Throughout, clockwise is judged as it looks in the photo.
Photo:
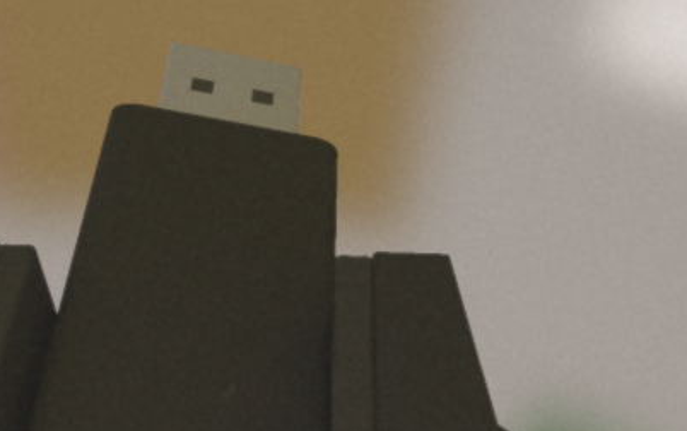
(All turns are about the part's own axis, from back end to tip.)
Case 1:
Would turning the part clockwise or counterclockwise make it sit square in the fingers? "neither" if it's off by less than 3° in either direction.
counterclockwise
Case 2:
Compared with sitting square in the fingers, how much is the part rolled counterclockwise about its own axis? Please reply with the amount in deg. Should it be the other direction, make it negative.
-10.5
